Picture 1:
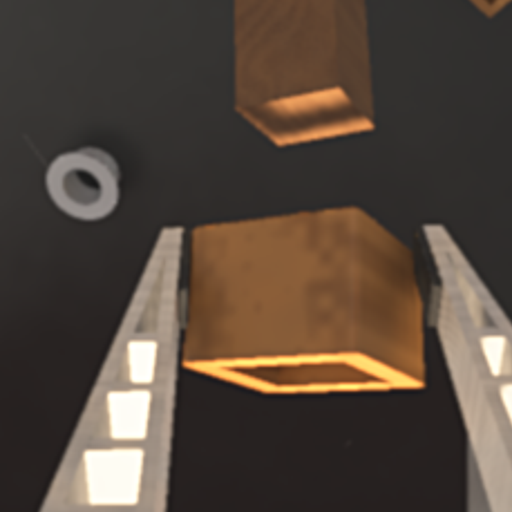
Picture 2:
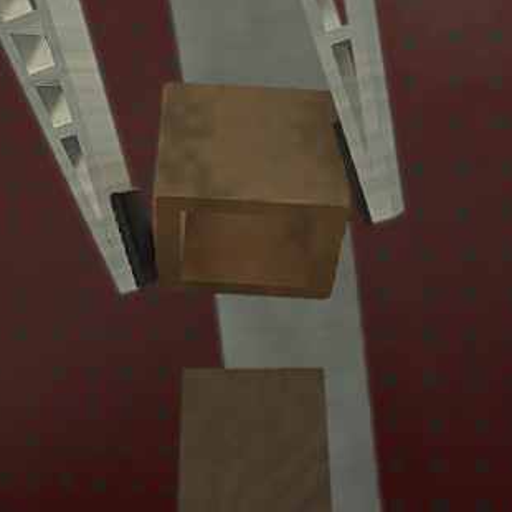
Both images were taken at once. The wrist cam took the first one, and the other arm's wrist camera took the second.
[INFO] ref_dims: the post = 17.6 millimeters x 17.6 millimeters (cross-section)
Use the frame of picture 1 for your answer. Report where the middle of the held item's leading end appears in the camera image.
(310, 243)
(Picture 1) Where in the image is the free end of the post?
(306, 118)
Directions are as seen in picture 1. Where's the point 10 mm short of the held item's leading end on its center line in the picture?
(308, 308)
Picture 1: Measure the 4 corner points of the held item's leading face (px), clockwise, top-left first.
(190, 227), (357, 205), (421, 257), (272, 272)
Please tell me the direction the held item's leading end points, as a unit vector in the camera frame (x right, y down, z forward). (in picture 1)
[0.04, -0.90, 0.44]
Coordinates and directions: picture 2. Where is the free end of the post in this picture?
(253, 400)
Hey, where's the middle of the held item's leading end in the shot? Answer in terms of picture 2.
(247, 251)
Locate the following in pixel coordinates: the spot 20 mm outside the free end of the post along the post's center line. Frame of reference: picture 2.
(251, 270)
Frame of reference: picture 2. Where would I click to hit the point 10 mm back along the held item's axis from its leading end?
(249, 192)
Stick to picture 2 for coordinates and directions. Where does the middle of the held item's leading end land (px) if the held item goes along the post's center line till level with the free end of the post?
(248, 391)
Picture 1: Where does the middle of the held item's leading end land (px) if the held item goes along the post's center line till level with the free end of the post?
(304, 112)
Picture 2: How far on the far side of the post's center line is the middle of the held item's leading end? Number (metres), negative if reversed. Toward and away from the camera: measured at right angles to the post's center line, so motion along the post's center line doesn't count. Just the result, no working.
-0.002
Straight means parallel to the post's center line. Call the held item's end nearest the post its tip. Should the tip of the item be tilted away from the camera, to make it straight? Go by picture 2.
No
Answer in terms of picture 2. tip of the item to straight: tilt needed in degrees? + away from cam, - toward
-3°
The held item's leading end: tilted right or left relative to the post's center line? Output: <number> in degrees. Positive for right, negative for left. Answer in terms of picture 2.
-2
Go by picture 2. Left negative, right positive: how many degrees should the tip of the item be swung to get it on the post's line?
2°
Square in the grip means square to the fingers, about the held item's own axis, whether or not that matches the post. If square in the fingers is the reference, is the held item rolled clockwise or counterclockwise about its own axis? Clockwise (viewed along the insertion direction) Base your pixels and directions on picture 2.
Counterclockwise
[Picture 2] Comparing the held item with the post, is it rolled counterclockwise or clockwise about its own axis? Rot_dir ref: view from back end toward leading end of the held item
Counterclockwise
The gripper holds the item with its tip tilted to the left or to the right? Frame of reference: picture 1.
The tip is tilted to the right.
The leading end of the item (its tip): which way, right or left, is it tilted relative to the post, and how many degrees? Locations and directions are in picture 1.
Right, 3°
